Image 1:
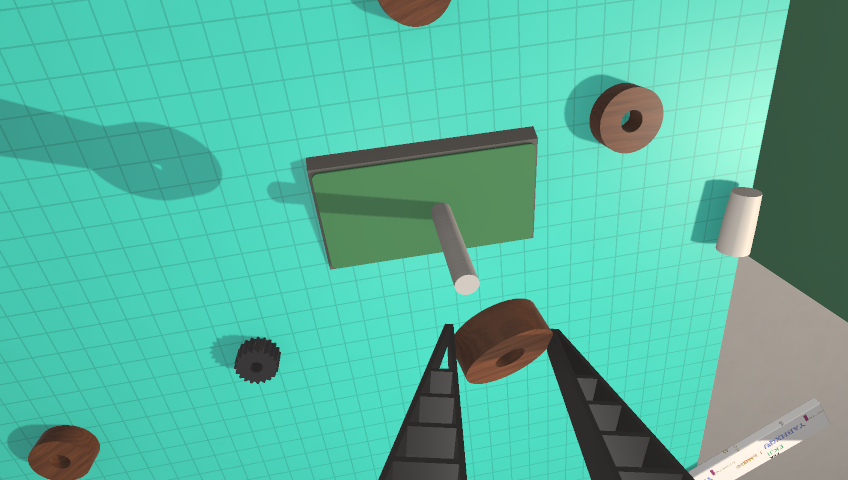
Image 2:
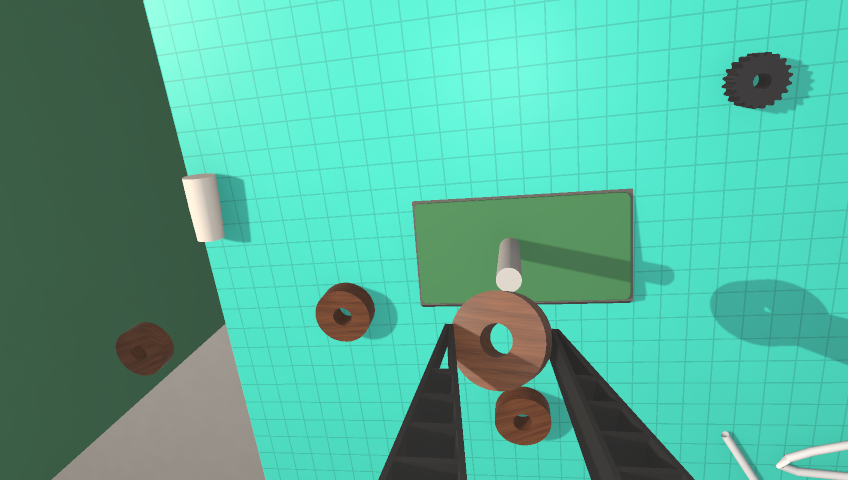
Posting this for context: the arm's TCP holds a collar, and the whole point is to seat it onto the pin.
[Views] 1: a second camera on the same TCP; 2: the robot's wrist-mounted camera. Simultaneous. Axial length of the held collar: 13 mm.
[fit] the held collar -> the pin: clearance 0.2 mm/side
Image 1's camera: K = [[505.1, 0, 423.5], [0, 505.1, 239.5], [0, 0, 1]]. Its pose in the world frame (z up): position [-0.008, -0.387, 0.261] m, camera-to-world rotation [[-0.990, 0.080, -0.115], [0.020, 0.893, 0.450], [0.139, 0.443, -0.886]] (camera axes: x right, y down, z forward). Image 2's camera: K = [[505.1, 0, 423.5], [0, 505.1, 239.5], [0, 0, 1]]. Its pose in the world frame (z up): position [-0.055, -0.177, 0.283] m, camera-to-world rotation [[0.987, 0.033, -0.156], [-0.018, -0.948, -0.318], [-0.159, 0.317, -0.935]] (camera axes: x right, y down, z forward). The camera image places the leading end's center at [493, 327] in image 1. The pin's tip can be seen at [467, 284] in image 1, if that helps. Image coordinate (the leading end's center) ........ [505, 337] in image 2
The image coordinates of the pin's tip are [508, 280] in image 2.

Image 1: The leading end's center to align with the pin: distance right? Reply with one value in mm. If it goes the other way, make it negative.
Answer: -3.9
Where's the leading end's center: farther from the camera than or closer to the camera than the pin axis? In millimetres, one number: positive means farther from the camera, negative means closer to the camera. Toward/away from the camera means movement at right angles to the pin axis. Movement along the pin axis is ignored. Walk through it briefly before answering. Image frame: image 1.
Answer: Image 1: leading end at [493, 327], pin at [467, 284]
Image 2: leading end at [505, 337], pin at [508, 280]
Let g be the gap along the axis, d the offset away from image 1's camera, and s the offset to the right in image 1
s ≈ 3.9 mm
In image 1 it looks 17.9 mm out along the axis: 0.65 g + 0.76 d - 0.01 s = 17.9
In image 2 it looks 21.6 mm out along the axis: 0.28 g - 0.91 d + 0.3 s = 21.6
Solving: g = 39.6 mm, d = -10.3 mm
Answer: -10.3
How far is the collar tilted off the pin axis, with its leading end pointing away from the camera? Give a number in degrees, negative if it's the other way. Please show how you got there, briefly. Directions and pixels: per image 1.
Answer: If it were straight, the collar would be seen about 46° from end-on
It's seen about 67° from end-on
Its tail end leans 67 - 46 = 21° farther from the camera, so its leading end points closer to the camera
Answer: -21
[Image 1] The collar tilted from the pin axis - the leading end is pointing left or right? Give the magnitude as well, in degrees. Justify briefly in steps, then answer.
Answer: Leading end at [493, 327]
10 mm back along its center line: [505, 349]
If it were straight, that would be at [500, 346]
The difference has a component of 4.0 px right
At about 2.8 px/mm, that's 4.0 / 2.8 = 1.4 mm
Its tail end leans asin(1.4 / 10) = 8° that way, so its leading end points left
Answer: left, 8 deg
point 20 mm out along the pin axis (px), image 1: [477, 314]
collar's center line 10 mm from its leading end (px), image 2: [498, 339]
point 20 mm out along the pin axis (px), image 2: [508, 293]
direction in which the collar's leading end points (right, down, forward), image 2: [0.40, 0.11, 0.91]
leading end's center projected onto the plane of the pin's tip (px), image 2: [506, 303]
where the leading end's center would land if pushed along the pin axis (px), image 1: [469, 265]
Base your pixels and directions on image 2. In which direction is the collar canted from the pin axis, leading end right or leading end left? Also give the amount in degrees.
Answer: right, 14 deg
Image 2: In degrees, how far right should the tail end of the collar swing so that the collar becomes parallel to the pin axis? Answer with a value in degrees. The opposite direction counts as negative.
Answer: 14
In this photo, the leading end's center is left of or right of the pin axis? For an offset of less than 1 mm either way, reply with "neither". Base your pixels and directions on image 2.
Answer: neither
